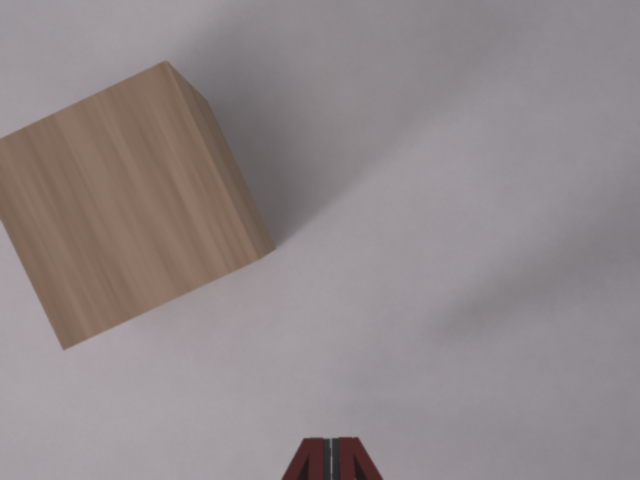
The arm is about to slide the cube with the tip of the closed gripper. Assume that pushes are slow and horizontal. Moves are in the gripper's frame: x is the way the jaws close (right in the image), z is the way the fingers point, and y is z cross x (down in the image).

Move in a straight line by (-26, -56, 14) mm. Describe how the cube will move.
It slides, and turns counterclockwise by about 15° (seen from above).

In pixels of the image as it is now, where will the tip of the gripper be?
(216, 211)

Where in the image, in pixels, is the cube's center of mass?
(145, 208)
